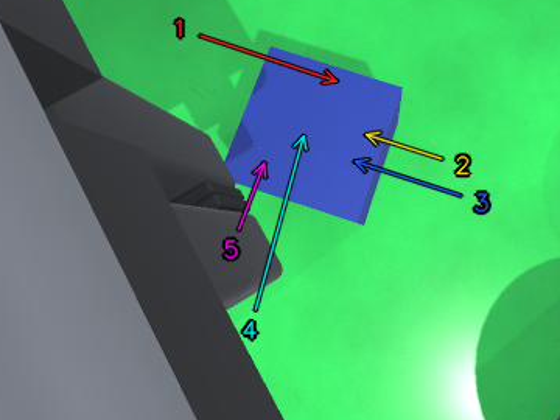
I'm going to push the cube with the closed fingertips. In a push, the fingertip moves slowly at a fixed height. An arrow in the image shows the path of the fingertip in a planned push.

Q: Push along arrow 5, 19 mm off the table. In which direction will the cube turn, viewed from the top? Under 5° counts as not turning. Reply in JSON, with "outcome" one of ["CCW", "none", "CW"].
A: {"outcome": "CW"}
